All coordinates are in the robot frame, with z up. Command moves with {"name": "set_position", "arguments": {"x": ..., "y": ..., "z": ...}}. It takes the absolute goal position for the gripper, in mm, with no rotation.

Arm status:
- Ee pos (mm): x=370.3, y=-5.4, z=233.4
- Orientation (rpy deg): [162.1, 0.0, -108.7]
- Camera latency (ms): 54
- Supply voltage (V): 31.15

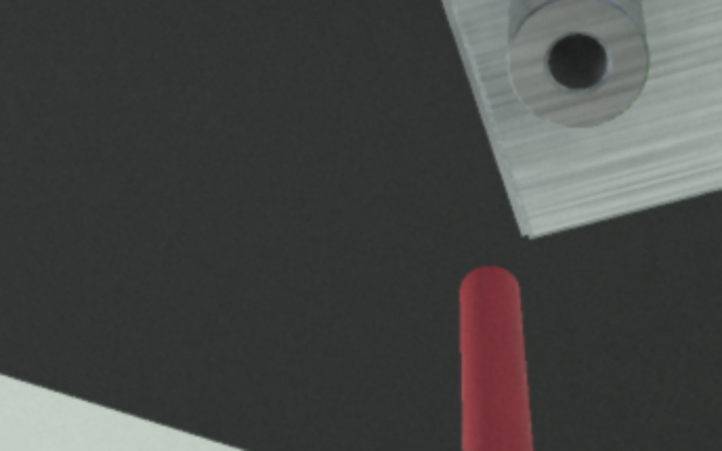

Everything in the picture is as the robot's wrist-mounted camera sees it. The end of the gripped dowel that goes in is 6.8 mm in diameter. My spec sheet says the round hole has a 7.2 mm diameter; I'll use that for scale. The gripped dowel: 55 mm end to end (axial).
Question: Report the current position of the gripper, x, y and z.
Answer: x=370.3, y=-5.4, z=233.4
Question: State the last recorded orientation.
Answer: [162.1, 0.0, -108.7]
